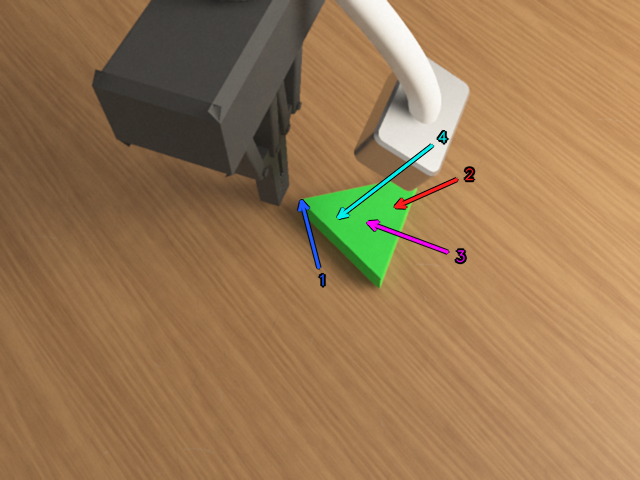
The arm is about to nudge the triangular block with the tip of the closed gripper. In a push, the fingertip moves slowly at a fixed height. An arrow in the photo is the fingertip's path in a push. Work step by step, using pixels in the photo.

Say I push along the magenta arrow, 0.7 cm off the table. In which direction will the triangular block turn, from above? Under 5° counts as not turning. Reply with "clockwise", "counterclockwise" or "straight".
Center of mass: (366, 222)
Path: (447, 252) to (368, 222)
The line of the push goes through the center of mass.
That leaves almost no lever to turn it.
Answer: straight
